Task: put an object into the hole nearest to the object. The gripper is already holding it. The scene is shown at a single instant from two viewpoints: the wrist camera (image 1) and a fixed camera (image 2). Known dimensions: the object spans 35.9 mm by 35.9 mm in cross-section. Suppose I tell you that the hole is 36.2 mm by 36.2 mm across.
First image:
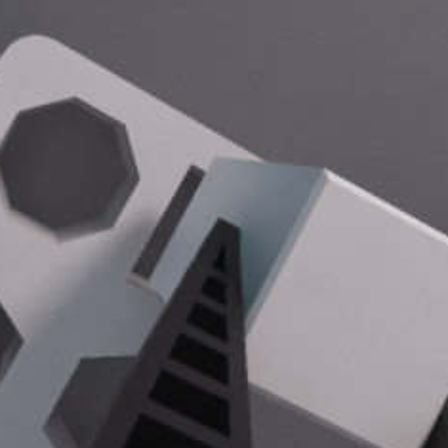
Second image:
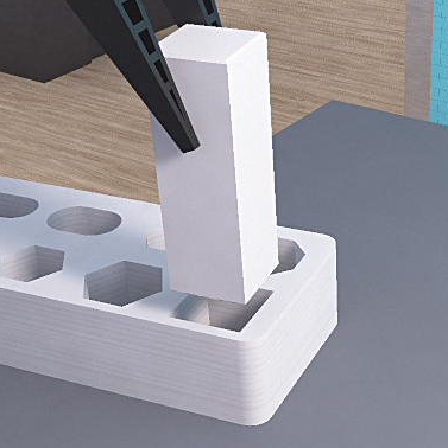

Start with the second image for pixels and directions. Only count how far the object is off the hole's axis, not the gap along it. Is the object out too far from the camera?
No
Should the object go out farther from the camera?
Yes
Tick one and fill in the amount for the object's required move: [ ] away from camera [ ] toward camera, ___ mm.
Away from camera, 4.2 mm
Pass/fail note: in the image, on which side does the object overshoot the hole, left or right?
Right
